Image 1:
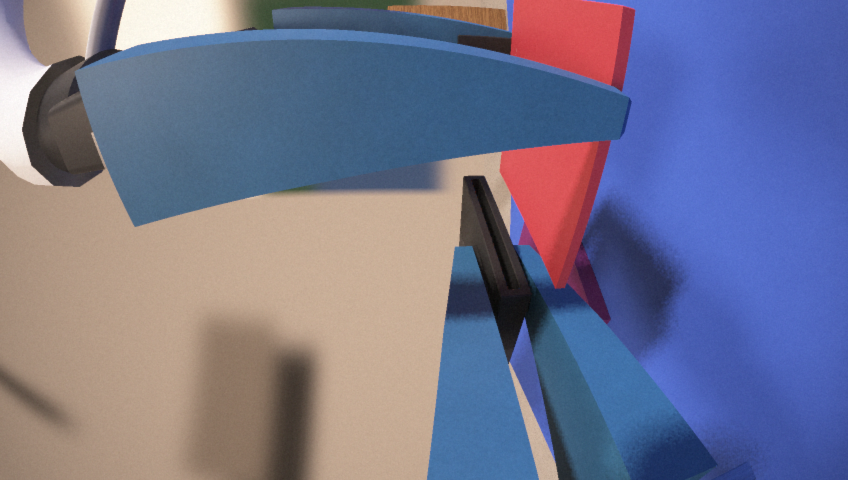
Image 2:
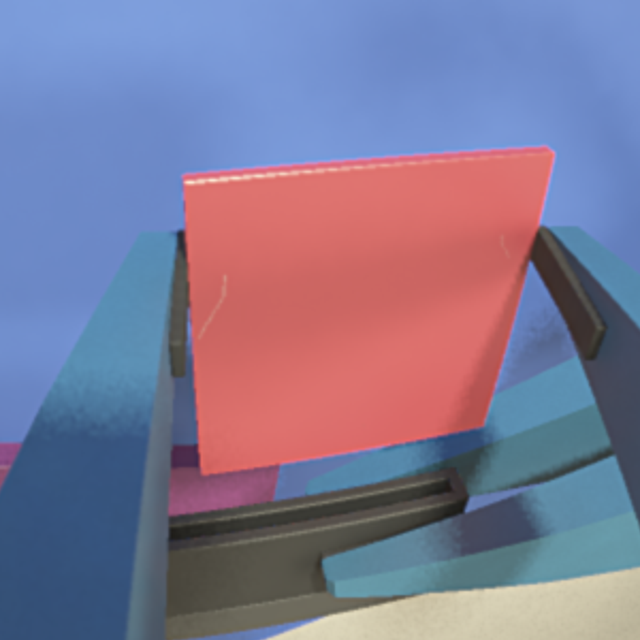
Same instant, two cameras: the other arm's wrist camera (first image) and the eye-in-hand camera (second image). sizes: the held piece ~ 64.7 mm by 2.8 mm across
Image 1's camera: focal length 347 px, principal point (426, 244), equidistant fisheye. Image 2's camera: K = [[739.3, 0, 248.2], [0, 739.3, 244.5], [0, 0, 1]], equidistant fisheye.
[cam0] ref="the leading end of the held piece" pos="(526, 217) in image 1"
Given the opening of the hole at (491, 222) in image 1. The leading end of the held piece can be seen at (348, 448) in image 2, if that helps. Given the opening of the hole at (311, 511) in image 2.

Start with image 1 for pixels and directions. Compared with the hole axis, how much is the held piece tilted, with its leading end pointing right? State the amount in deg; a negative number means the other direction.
0
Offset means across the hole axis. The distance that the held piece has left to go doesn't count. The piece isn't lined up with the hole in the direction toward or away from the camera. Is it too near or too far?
Too near
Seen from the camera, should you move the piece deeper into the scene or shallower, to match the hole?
Deeper
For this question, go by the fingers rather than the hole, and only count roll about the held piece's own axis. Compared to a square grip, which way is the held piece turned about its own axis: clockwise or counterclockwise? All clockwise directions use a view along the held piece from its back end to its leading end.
Counterclockwise
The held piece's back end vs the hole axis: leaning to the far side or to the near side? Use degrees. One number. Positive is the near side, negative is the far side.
0
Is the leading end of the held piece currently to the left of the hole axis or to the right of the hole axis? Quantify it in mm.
11.9 mm right
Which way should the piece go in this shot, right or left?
It should go left.
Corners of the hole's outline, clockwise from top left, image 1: (471, 178), (479, 178), (520, 287), (508, 288)
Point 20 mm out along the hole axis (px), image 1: (497, 174)
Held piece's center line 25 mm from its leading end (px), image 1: (538, 149)
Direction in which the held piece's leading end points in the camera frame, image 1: [0.01, 0.76, 0.65]
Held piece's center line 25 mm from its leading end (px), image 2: (359, 364)
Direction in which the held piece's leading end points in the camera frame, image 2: [0.00, 0.83, 0.55]
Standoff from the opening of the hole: 8.8 mm
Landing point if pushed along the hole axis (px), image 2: (344, 473)
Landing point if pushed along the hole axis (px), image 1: (522, 238)
